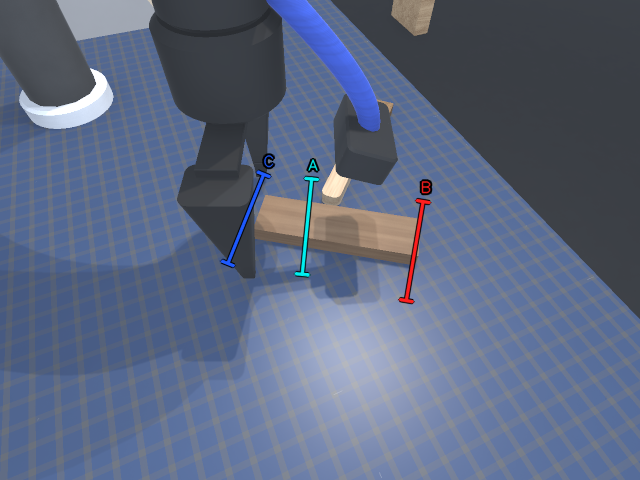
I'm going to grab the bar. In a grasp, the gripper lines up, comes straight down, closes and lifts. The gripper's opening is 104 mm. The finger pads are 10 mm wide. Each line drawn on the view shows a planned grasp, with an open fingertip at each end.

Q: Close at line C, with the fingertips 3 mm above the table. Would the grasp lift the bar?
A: No.
